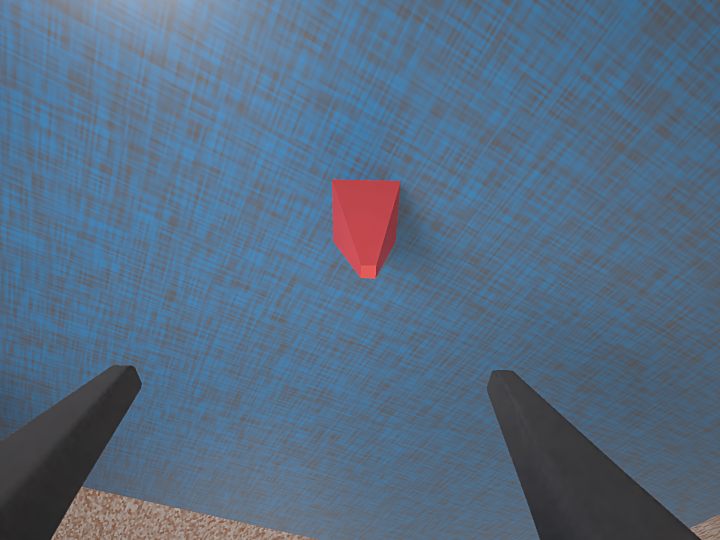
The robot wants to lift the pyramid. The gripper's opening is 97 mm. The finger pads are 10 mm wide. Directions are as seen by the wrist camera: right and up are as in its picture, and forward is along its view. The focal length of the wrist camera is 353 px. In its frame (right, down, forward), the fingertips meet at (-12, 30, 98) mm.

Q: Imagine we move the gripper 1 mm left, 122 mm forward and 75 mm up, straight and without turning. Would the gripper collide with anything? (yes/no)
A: yes

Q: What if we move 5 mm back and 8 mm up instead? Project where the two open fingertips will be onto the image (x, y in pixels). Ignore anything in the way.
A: (123, 349) and (494, 354)
